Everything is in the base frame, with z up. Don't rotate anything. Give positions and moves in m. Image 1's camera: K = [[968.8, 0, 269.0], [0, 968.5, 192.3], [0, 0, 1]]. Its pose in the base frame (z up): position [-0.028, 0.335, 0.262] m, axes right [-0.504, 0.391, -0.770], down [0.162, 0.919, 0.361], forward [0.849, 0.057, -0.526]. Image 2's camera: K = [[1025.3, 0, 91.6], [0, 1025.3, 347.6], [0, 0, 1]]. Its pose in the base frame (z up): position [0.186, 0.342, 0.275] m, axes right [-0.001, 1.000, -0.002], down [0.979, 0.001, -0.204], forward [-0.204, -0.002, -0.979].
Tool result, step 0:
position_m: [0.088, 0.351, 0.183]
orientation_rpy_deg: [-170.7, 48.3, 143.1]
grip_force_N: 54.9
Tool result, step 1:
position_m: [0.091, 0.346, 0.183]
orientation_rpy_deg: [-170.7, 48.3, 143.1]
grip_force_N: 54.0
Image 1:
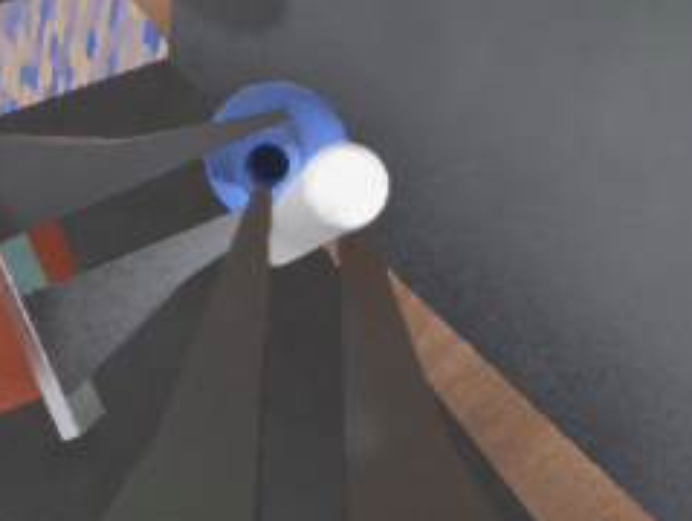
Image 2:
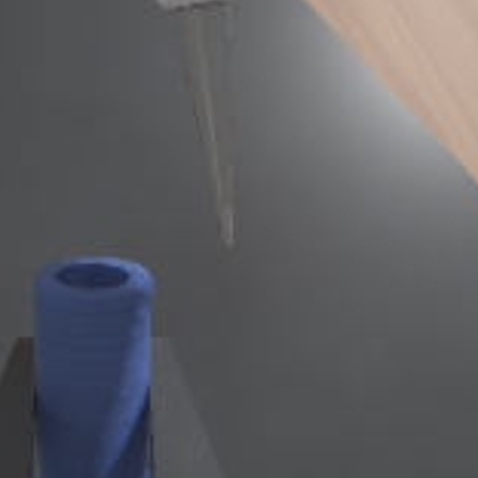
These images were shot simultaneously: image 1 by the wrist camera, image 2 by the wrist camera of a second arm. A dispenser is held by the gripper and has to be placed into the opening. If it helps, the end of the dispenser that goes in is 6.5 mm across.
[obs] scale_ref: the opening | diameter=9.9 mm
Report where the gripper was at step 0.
[0.088, 0.351, 0.183]

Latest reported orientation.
[-170.7, 48.3, 143.1]

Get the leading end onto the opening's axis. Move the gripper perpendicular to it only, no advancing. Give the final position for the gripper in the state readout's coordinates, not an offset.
[0.087, 0.330, 0.177]
